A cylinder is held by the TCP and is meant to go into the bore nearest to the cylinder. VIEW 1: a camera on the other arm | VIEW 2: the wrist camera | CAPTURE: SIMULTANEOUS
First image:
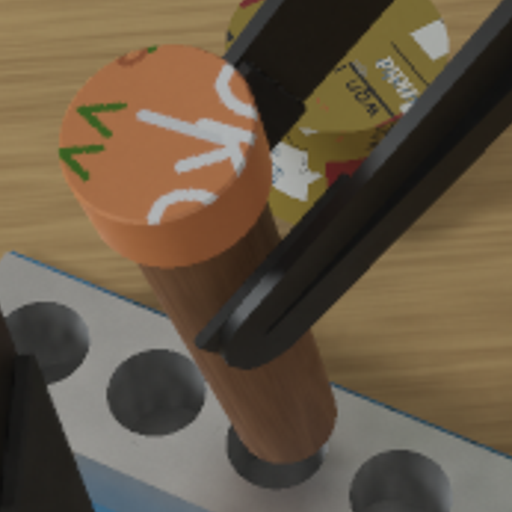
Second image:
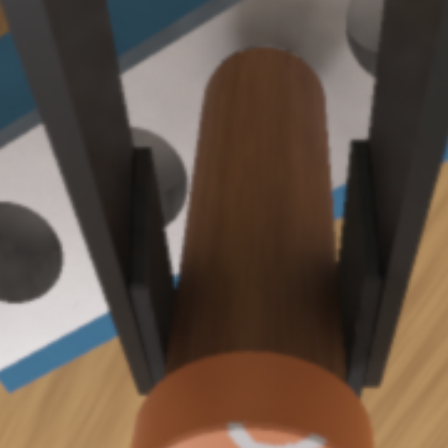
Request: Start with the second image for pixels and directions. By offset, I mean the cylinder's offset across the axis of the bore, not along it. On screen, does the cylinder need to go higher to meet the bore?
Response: No
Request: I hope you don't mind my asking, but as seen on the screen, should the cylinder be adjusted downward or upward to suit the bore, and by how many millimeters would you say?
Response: Downward, 3 mm
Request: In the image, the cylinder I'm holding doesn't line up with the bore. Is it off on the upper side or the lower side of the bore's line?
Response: upper
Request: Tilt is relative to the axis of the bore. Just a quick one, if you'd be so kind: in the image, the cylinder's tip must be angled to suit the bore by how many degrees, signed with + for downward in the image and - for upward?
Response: +11°
